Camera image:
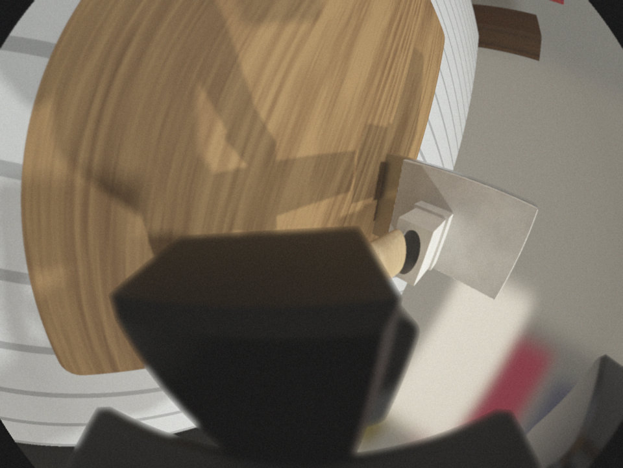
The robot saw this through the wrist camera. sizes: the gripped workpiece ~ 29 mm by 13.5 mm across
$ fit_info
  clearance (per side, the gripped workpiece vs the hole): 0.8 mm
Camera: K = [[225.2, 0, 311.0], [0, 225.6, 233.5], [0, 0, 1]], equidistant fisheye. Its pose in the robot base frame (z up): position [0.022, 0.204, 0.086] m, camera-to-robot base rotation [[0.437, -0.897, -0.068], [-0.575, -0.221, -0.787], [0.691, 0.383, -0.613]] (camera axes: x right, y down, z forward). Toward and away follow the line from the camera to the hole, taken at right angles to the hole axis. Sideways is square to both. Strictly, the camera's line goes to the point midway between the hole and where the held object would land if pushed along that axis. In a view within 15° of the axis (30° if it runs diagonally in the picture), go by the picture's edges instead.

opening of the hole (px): (407, 253)
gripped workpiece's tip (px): (395, 252)
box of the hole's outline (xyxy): [394, 229, 420, 274]
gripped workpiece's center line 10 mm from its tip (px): (386, 258)
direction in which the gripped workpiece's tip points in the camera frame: [0.76, -0.26, 0.59]
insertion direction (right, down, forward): [0.72, -0.28, 0.63]
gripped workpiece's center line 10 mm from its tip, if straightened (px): (387, 258)
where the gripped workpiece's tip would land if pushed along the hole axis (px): (399, 249)
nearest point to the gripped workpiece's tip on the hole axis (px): (403, 256)

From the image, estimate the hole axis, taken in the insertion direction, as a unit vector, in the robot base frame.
[0.53, -0.85, 0.00]

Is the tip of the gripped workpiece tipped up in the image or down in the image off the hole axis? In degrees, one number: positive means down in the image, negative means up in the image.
3.3

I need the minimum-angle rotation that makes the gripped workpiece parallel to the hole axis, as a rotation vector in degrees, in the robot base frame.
[3, 2, 0]

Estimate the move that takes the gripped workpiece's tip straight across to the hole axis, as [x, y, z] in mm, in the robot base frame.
[0.0, 0.0, 5.5]

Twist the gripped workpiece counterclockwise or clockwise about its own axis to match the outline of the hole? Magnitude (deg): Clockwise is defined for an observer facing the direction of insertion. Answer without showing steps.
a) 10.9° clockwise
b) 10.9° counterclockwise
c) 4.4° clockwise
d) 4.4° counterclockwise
a

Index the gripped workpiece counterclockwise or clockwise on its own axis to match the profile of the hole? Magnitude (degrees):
clockwise, 10.9°

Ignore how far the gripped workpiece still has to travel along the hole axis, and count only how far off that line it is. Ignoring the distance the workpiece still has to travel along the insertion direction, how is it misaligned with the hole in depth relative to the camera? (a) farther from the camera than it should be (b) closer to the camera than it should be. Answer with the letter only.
a

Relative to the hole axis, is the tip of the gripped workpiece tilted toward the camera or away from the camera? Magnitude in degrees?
toward, 1.8°
